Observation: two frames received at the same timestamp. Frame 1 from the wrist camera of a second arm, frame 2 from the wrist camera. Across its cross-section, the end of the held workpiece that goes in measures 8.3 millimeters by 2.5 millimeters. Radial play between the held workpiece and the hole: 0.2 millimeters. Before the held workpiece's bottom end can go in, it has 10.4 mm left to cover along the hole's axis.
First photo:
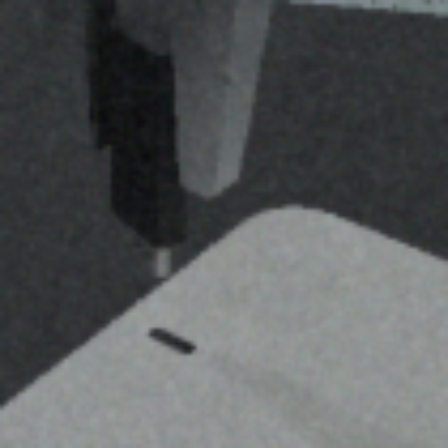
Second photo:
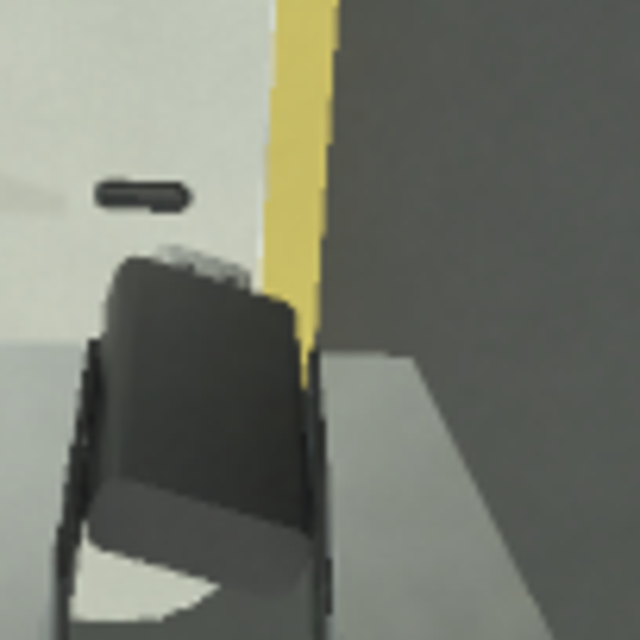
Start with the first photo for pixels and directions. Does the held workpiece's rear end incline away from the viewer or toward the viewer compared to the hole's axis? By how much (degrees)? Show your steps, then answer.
Tip at (149,265)
30 mm back along its center line: (147,90)
If it were straight, that would be at (148,91)
The difference has a component of 1.5 px away from the viewer
At about 3.3 px/mm, that's 1.5 / 3.3 = 0.5 mm
Its rear end leans asin(0.5 / 30) = 1° that way, so its tip points toward the viewer
Answer: Away, 1°
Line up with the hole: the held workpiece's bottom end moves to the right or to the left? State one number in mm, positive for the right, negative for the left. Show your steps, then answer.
Tip at (149,265), hole at (171,340)
Gap along the axis ≈ 10.4 mm
Pushed straight in, it lands at (150,323)
Its miss has a component of 21.7 px to the left
Scale that way ≈ 6.44 px/mm
Offset = 21.7 / 6.44 = 3.4 mm
Answer: 3.4
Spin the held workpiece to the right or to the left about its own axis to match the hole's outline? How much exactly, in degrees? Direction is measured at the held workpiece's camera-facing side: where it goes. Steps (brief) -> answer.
Across its tip, its midline runs from (143,268) to (156,262)
Matched to the hole, that would run from (144,269) to (154,261)
So it's rolled about 17° to the left
Answer: Right, 17°
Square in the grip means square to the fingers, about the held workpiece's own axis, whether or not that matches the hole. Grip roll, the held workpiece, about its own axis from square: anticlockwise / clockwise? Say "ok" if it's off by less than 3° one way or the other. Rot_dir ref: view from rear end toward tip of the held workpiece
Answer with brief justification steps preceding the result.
Across its tip, its midline runs from (143,268) to (156,262)
Square in the fingers, that would run from (144,269) to (154,261)
So it's rolled about 17° clockwise
Answer: Clockwise
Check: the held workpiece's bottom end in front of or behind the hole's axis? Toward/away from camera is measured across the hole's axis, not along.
Behind
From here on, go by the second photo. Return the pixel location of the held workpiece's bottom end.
(202,266)
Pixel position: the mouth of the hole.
(143,196)
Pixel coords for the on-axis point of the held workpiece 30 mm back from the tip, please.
(199,463)
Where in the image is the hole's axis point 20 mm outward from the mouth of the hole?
(131,303)
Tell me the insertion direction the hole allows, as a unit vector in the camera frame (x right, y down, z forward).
[0.00, -0.41, 0.91]
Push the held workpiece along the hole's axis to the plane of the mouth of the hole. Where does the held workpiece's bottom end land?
(205,212)
